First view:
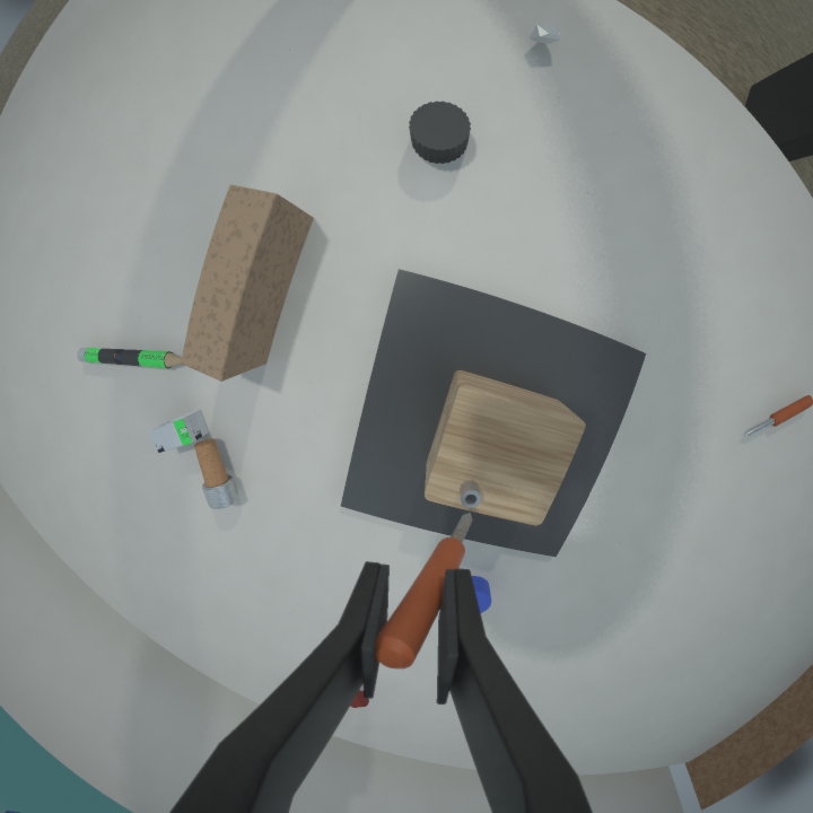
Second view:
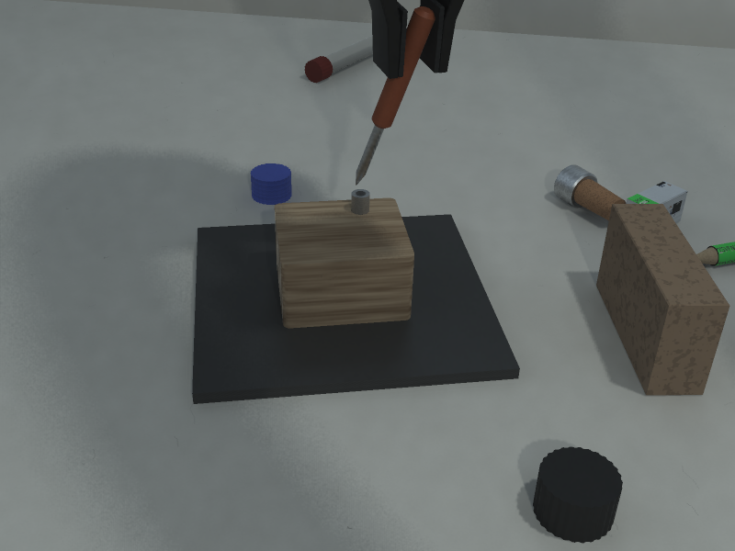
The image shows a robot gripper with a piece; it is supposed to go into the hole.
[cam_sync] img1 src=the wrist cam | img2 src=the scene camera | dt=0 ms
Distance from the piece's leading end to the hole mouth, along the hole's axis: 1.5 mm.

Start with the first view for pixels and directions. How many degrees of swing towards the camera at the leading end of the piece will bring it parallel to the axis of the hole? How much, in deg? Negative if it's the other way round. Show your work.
Leading end at [469, 513]
50 mm back along its center line: [443, 565]
If it were straight, that would be at [479, 590]
The difference has a component of 24.6 px closer to the camera
At about 2.1 px/mm, that's 24.6 / 2.1 = 11.7 mm
Its back end leans asin(11.7 / 50) = 14° that way, so its leading end points farther from the camera
Answer: 14
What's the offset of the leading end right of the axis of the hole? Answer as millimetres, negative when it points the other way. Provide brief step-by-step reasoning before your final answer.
Leading end at [469, 513], hole at [471, 499]
Gap along the axis ≈ 1.5 mm
Pushed straight in, it lands at [469, 511]
Its miss has a component of 3.5 px left
Scale that way ≈ 2.19 px/mm
Offset = 3.5 / 2.19 = 1.6 mm
Answer: -1.6
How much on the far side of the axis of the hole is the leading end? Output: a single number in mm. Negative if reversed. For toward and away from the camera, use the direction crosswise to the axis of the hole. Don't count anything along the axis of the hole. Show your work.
The first view: leading end at [469, 513], hole at [471, 499]
The second view: leading end at [356, 184], hole at [360, 193]
Let g be the gap along the axis, d the offset away from the first view's camera, and s the offset to the right in the first view
s ≈ -1.6 mm
In the first view it looks 6.4 mm out along the axis: 0.51 g + 0.86 d + 0.01 s = 6.4
In the second view it looks 4.3 mm out along the axis: 0.88 g + 0.39 d - 0.27 s = 4.3
Solving: g = 1.5 mm, d = 6.6 mm
Answer: 6.6
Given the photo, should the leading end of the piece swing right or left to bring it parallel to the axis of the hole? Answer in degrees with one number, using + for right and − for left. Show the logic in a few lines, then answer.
Leading end at [469, 513]
50 mm back along its center line: [443, 565]
If it were straight, that would be at [479, 590]
The difference has a component of 32.3 px left
At about 2.98 px/mm, that's 32.3 / 2.98 = 10.8 mm
Its back end leans asin(10.8 / 50) = 12° that way, so its leading end points right
Answer: -12
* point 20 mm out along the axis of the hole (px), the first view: [474, 524]
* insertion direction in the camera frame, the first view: [0.08, -0.27, 0.96]
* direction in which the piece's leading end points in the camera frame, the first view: [0.33, -0.07, 0.94]
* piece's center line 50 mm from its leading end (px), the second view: [389, 100]
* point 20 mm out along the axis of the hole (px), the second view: [361, 157]
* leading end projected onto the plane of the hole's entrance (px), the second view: [356, 187]
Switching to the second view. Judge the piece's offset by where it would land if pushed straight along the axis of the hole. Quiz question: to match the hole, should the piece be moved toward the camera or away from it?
Toward it
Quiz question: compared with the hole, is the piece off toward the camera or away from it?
Away from it
